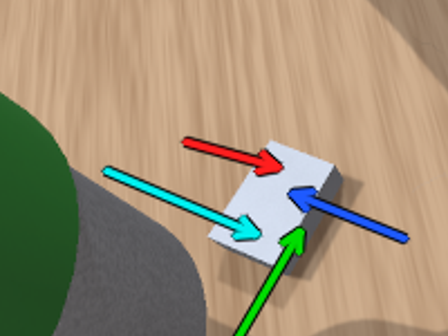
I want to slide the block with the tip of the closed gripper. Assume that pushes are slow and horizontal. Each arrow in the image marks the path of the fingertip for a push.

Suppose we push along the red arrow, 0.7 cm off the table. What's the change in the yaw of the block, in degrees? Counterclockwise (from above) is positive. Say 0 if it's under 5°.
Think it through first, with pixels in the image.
The push goes from (186, 141) to (277, 167).
In the image, it goes mostly right.
The center of mass is at (279, 206).
The push's line passes above the center of mass.
Pushing right, above the center of mass, turns it clockwise.
Answer: -14
